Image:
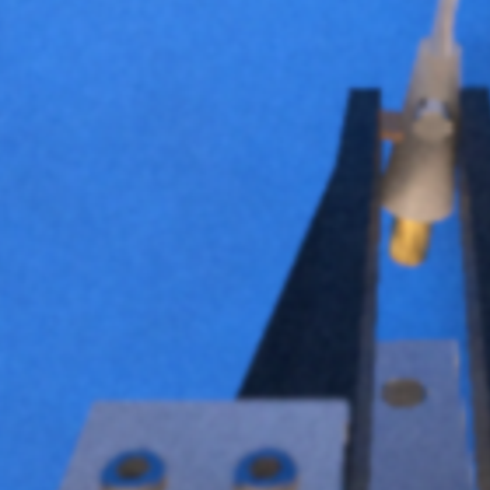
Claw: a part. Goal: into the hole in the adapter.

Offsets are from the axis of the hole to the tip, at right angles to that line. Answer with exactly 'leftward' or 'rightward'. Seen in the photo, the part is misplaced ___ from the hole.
rightward
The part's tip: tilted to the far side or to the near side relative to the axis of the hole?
Far side
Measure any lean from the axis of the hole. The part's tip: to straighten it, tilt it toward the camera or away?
Toward, by 4°.
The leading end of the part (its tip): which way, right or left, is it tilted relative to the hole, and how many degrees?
Left, 9°
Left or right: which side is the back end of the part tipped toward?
Right
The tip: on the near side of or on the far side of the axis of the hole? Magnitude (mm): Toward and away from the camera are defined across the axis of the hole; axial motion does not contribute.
1 mm to the near side
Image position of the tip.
(407, 253)
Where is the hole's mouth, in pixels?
(403, 392)
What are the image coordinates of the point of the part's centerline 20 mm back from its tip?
(431, 106)
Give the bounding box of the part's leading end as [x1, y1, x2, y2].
[387, 241, 427, 266]
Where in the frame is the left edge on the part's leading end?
(387, 251)
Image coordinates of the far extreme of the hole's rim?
(403, 378)
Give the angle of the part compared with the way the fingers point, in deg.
86
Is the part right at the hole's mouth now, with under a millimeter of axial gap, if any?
No
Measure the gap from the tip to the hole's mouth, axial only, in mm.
20
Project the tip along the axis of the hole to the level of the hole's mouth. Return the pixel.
(409, 397)
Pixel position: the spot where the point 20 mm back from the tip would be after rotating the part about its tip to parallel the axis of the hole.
(405, 99)
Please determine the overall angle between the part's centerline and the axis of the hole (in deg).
9
